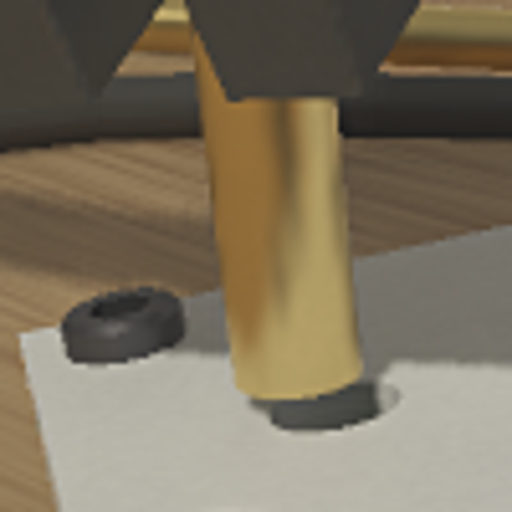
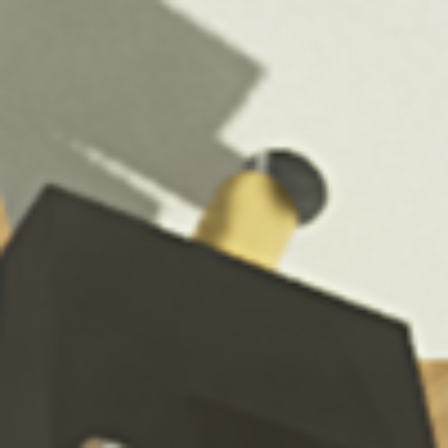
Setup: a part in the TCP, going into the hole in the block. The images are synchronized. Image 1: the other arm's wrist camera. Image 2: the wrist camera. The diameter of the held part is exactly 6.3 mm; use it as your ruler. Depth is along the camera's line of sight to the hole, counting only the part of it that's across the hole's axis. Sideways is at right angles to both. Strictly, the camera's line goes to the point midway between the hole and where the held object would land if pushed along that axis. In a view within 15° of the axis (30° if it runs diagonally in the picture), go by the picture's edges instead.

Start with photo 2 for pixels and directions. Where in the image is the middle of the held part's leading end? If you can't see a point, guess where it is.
[254, 213]
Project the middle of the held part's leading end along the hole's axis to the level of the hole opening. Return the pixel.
[259, 203]
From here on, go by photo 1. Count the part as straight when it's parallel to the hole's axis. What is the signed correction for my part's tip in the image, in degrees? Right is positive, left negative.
3°
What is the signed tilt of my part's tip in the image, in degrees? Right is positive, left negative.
-3°
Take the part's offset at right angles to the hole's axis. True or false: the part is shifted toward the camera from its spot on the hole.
False
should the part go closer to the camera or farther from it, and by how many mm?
closer to the camera, 1.8 mm
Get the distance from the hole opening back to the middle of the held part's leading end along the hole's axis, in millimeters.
1.3 mm
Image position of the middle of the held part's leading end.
[298, 374]
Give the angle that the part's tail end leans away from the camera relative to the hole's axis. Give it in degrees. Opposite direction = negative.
-2
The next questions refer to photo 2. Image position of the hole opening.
[283, 188]
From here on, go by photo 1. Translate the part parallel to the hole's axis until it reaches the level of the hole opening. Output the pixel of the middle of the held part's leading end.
[302, 399]
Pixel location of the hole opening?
[334, 406]
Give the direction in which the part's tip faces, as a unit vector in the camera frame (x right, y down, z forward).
[0.15, 0.86, 0.48]
